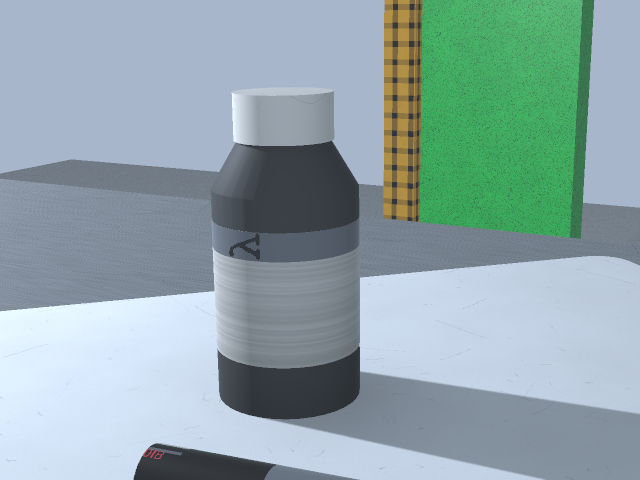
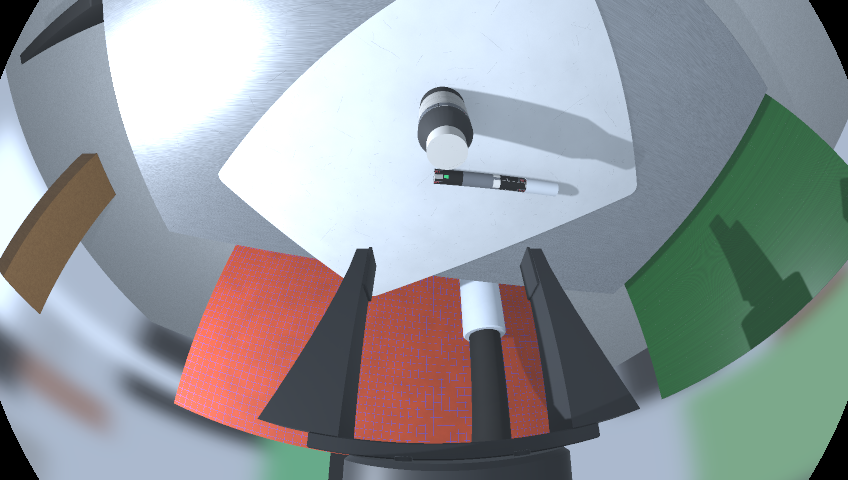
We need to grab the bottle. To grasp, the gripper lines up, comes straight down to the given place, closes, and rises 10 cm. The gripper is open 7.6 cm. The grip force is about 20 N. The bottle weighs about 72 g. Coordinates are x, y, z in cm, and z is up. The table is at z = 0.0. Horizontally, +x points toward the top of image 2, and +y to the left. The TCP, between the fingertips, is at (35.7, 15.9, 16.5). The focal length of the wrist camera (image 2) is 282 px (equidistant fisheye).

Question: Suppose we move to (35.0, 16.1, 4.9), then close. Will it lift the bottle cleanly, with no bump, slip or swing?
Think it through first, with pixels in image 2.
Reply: Open fingertips: (393, 152) and (485, 152)
Their height above the table: 4.9 cm
Way in: clear.
The fingers overlap it by 3.9 cm from their tips.
They meet a corner or a slope.
That's too steep for friction to hold.
Answer: No

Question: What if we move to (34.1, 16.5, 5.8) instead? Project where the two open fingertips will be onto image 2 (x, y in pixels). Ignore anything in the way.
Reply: (388, 167) and (481, 167)

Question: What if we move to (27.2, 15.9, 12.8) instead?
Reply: (394, 287) and (486, 287)

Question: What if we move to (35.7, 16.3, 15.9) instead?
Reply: (368, 248) and (513, 248)

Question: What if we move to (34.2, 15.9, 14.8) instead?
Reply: (381, 250) and (510, 250)

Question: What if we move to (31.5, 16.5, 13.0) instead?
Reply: (380, 255) and (488, 256)

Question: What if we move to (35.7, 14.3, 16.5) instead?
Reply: (406, 257) and (551, 256)

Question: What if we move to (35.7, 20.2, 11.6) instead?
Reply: (320, 197) and (437, 195)

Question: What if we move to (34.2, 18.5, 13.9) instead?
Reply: (342, 238) and (467, 238)
